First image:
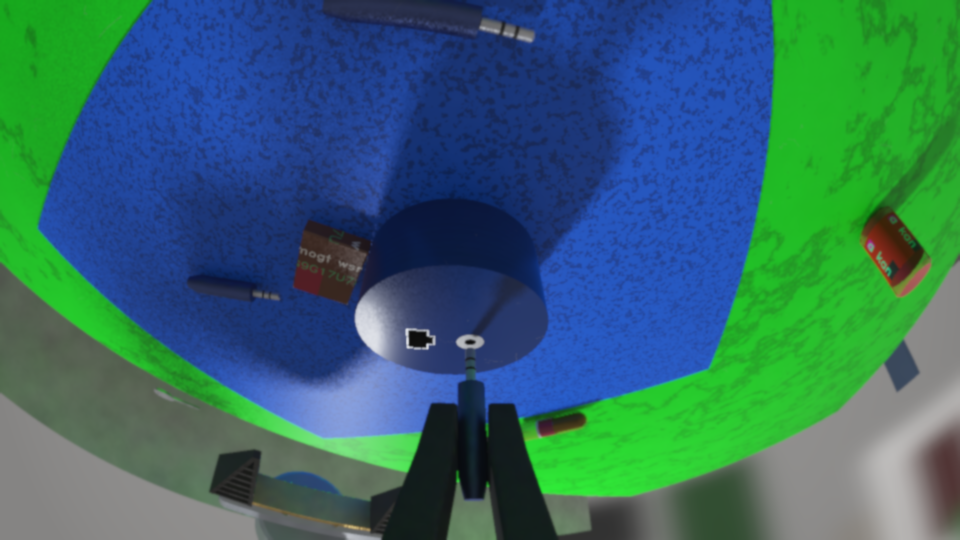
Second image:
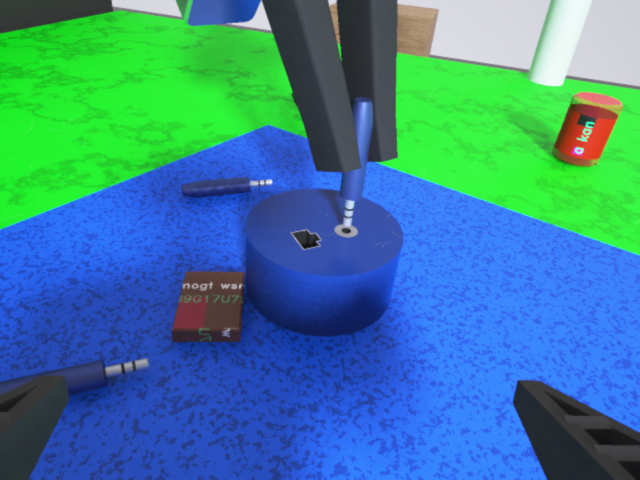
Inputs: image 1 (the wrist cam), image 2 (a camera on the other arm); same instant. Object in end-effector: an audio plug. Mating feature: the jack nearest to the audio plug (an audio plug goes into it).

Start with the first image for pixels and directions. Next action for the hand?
It's lined up and straight, so guide it straight in.

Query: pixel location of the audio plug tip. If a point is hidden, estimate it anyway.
x=470, y=349

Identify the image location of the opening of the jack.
x=470, y=342

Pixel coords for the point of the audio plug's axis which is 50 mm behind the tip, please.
x=473, y=494

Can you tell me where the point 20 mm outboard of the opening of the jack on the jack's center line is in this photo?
x=471, y=394

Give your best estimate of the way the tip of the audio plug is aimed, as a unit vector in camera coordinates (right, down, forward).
[-0.03, -0.73, 0.68]

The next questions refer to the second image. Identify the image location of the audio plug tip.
x=346, y=225

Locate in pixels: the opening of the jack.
x=346, y=230

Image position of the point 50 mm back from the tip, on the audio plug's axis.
x=362, y=104

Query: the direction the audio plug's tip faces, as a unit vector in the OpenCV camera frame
[-0.08, 0.83, 0.56]

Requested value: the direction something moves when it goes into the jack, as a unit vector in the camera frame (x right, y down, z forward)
[-0.08, 0.83, 0.56]

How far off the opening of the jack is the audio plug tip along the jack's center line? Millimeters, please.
2.8 mm

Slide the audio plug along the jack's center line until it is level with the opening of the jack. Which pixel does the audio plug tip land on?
x=346, y=230

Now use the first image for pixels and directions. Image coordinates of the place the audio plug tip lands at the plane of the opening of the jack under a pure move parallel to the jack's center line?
x=469, y=342
